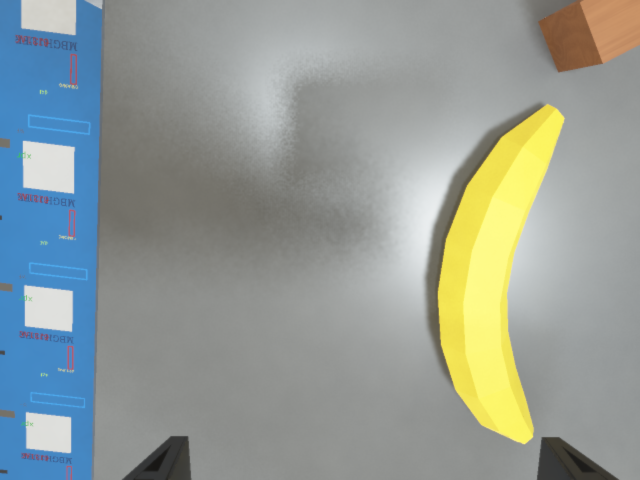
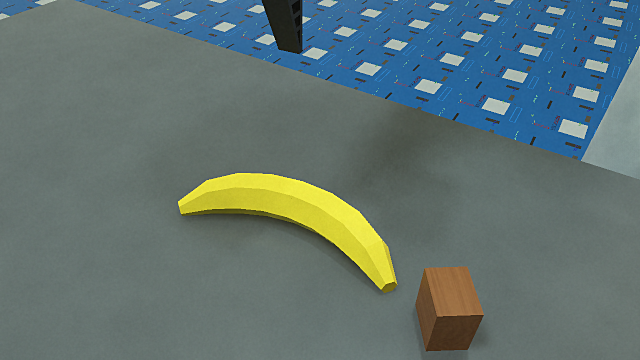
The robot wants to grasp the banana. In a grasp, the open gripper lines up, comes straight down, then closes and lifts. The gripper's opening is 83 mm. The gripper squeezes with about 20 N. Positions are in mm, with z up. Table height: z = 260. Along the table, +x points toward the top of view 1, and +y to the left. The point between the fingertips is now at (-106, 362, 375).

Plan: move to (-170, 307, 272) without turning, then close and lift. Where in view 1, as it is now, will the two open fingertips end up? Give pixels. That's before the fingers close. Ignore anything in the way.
(373, 434) and (552, 435)

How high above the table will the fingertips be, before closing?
12 mm

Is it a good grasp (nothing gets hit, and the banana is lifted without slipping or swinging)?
No.

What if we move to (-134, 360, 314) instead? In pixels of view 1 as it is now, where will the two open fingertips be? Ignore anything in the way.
(241, 418) and (467, 418)

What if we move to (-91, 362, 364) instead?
(197, 381) and (527, 381)

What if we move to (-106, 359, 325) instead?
(236, 361) and (485, 362)

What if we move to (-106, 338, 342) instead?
(298, 388) and (575, 389)
